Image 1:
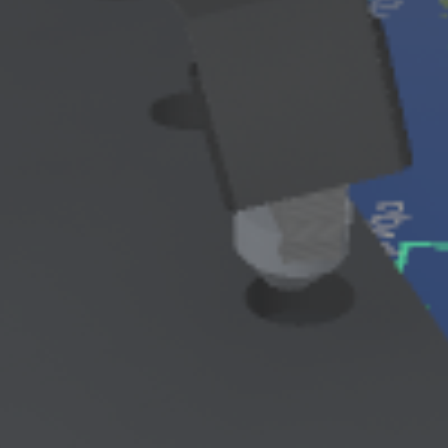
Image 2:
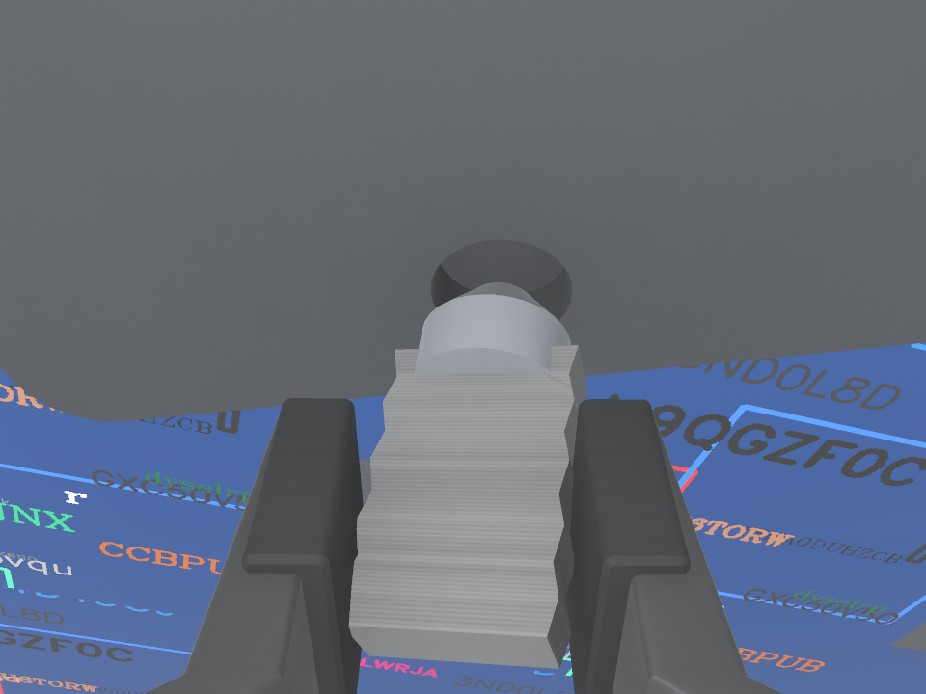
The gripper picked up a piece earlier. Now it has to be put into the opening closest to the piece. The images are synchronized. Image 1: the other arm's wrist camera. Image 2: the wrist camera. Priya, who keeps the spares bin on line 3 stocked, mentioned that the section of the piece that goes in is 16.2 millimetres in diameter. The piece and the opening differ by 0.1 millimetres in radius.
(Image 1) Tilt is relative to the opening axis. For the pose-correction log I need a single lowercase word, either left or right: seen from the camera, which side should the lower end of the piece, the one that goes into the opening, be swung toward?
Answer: right
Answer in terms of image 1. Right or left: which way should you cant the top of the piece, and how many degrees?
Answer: Left, 6 degrees
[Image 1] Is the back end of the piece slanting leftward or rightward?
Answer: It slants rightward.
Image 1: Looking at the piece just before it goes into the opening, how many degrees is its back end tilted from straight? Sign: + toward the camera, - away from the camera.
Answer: +5°
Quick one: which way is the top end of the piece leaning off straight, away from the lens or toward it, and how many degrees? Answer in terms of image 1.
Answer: Toward the lens, 5°
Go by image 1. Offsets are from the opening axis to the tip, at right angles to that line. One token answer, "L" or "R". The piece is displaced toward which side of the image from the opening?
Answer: L
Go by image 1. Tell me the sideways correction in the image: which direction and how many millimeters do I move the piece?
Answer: Right, 1.9 mm
